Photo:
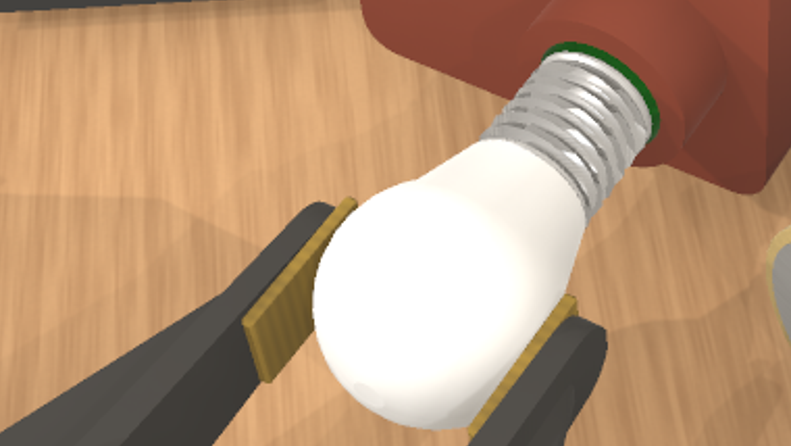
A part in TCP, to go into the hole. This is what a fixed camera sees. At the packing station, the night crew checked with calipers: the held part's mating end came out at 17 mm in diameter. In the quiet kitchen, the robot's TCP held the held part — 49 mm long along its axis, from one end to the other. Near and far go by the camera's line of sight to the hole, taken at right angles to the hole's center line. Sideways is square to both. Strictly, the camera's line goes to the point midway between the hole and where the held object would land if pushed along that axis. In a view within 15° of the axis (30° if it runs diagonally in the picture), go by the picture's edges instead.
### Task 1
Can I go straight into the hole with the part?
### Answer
Yes. It's lined up and straight, so push it straight in.

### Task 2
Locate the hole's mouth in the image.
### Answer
x=599, y=95

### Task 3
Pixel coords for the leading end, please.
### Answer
x=596, y=99

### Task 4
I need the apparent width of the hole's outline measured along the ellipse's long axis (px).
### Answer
139

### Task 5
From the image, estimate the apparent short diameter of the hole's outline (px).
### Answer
78

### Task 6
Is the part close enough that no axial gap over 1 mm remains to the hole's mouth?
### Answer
yes

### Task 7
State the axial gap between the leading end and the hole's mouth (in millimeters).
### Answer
1

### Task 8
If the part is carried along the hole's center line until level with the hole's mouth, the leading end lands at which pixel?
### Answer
x=599, y=95

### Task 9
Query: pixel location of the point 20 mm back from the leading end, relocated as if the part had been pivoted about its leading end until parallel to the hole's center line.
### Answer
x=511, y=209
